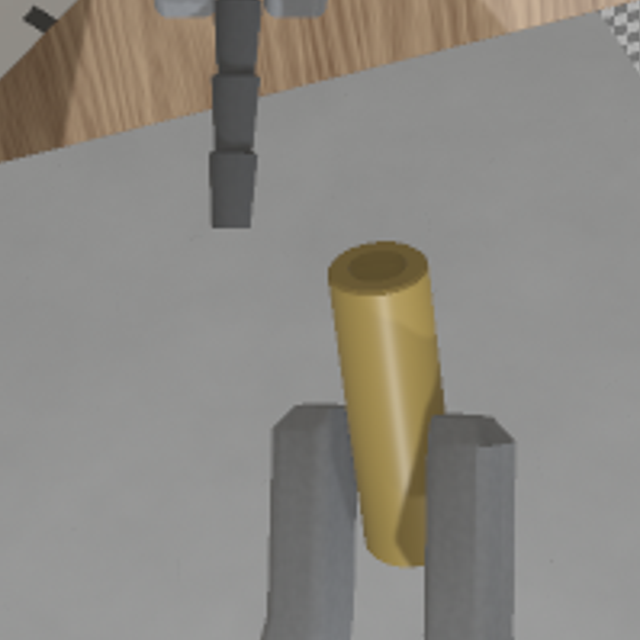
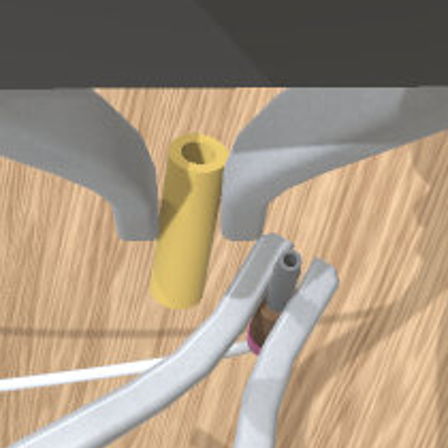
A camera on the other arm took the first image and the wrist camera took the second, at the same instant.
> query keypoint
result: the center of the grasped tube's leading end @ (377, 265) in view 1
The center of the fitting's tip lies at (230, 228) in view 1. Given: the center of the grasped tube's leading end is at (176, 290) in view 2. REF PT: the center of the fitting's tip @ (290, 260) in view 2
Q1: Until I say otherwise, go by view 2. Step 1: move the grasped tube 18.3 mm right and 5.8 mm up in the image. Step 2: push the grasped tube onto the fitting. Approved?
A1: No. Swing the grasped tube's tail end 7° left and 31° down in the image, pivoting on its leading end. Then make that move, and slide it straight on.
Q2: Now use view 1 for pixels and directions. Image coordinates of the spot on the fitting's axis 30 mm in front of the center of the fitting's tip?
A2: (220, 562)
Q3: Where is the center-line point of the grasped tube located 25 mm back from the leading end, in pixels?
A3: (408, 506)
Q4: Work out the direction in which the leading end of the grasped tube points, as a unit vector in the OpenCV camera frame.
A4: [-0.13, -0.91, -0.38]
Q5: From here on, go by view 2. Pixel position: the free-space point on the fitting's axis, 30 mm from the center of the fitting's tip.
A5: (307, 204)
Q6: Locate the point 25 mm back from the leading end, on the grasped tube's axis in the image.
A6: (195, 170)
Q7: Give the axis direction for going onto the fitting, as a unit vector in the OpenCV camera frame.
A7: [0.00, 0.27, 0.96]
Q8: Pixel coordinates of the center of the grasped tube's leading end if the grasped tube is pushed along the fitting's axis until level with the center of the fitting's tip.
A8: (176, 295)
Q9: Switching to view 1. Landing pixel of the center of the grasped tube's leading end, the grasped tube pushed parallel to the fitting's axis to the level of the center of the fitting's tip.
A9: (378, 230)
